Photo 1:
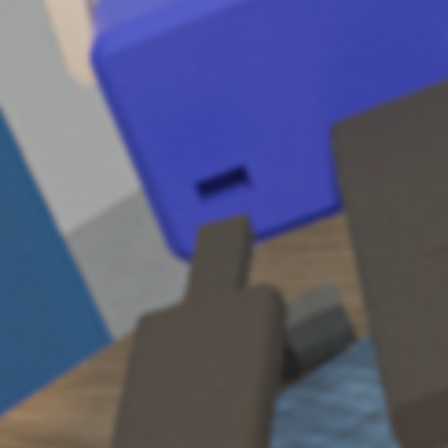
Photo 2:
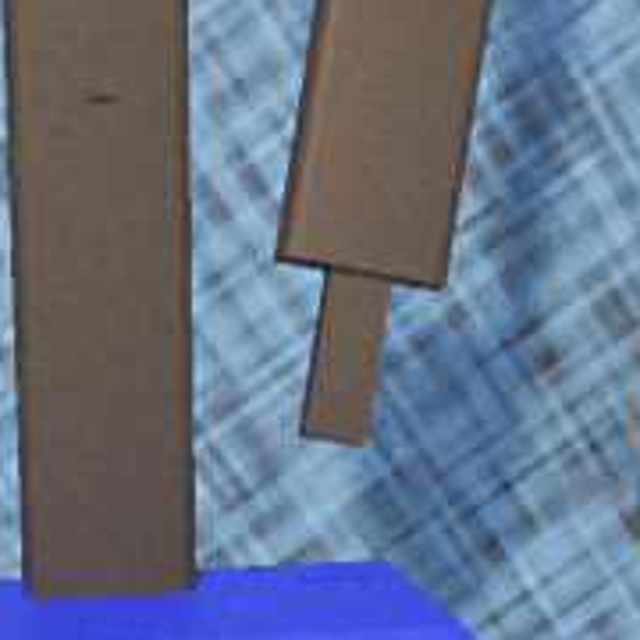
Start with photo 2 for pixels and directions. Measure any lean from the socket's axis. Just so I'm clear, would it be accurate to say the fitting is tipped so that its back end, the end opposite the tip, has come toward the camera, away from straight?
No

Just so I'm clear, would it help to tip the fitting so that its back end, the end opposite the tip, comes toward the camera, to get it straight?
Yes

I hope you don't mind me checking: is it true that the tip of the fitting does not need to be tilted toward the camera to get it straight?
Yes

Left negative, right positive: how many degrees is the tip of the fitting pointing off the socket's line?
-9.2°

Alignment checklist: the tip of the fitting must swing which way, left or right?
right
